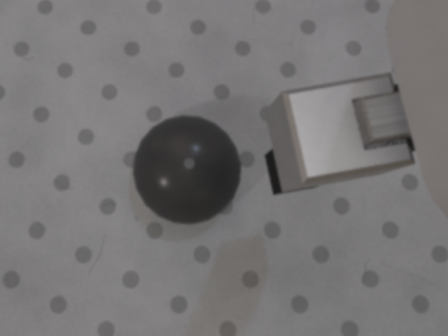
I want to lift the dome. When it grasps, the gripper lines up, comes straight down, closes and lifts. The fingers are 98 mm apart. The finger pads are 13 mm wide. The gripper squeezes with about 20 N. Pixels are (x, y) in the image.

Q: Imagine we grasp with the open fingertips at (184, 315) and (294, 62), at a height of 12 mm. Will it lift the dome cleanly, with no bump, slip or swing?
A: No.
